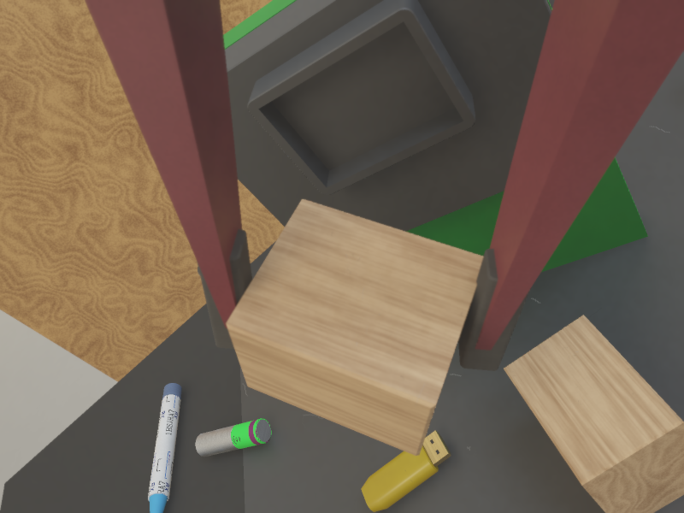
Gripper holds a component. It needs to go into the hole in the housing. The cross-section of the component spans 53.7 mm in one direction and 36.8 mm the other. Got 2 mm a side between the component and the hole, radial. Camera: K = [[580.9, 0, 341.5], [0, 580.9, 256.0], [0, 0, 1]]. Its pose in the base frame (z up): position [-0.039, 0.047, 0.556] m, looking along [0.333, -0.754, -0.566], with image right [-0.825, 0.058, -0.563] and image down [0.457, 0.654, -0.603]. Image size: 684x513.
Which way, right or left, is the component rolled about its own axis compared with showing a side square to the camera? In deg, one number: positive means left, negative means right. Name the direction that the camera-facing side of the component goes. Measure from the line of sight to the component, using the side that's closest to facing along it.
+10.7
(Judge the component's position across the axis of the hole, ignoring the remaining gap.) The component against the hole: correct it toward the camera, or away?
toward the camera
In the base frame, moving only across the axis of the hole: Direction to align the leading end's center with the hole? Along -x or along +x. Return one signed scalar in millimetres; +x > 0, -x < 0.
0.0
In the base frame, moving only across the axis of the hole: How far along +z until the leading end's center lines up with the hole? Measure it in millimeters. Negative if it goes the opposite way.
+21.0
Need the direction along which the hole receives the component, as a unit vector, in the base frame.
[-0.17, -0.99, 0.00]
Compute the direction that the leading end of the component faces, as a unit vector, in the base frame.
[-0.48, -0.87, -0.07]
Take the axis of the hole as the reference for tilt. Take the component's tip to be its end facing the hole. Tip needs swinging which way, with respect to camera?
Away from the camera.
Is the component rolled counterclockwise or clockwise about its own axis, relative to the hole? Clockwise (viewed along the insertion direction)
clockwise
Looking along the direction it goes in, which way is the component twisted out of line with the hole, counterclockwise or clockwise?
It's twisted 35.9° clockwise out of line.
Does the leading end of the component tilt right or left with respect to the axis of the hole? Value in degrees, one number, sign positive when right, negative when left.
+18.1
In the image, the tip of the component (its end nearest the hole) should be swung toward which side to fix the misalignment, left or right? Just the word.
left
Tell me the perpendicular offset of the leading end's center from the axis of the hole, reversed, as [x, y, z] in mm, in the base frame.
[0.0, 0.0, 21.0]
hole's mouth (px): x=360, y=114
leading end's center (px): x=387, y=263
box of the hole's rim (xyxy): [258, 21, 463, 187]
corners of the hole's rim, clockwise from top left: x=258, y=108, x=403, y=21, x=463, y=121, x=326, y=187
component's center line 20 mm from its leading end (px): x=363, y=316
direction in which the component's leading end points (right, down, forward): [0.39, -0.75, 0.54]
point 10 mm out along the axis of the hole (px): x=358, y=131
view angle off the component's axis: 56.2°
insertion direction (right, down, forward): [0.08, -0.72, 0.69]
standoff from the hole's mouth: 52.8 mm
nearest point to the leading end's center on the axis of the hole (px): x=348, y=219
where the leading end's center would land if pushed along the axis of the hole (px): x=391, y=157
